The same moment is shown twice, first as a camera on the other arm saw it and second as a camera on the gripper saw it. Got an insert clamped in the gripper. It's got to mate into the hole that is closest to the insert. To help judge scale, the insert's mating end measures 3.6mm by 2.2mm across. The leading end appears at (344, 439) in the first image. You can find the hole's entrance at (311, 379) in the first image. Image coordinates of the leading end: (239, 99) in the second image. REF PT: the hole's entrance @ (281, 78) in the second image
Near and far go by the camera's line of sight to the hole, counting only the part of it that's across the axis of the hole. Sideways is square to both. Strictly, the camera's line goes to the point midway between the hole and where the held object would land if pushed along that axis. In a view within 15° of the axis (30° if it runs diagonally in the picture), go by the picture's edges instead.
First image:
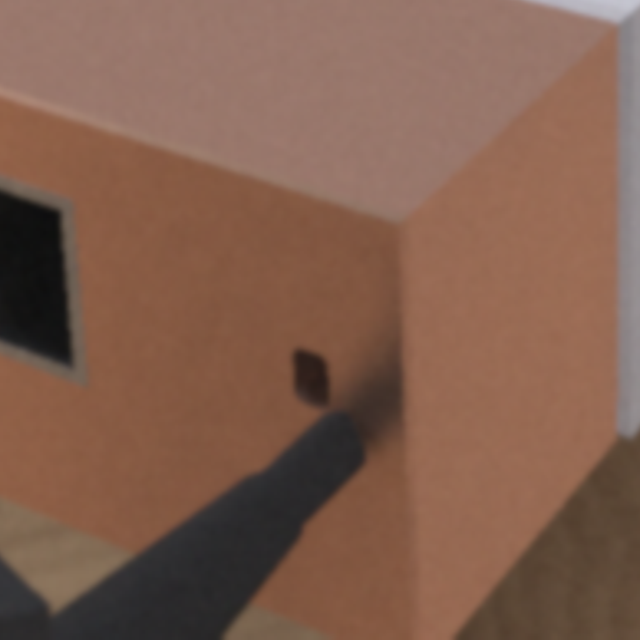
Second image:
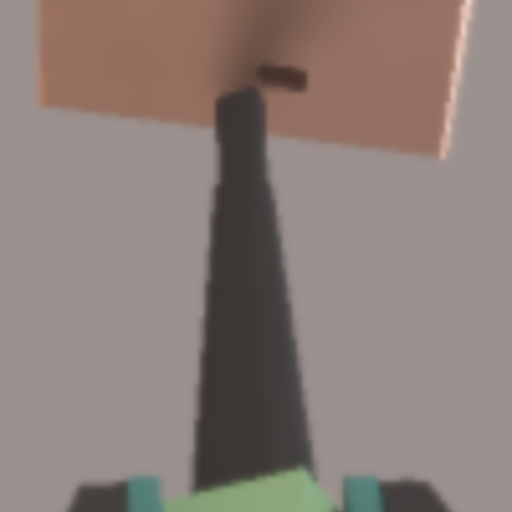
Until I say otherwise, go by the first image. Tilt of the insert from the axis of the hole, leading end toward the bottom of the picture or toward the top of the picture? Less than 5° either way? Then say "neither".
neither

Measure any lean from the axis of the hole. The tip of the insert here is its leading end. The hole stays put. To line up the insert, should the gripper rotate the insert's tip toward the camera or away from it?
Rotate the tip 10.6° toward the camera.

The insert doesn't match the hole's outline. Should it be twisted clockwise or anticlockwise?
clockwise
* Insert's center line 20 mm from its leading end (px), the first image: (164, 611)
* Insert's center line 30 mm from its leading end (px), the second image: (252, 442)
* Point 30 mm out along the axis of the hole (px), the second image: (231, 392)
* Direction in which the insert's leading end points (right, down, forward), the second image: [0.03, -0.77, 0.64]
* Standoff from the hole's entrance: 0.4 mm
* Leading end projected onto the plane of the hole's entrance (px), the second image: (240, 95)
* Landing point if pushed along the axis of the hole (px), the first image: (347, 435)
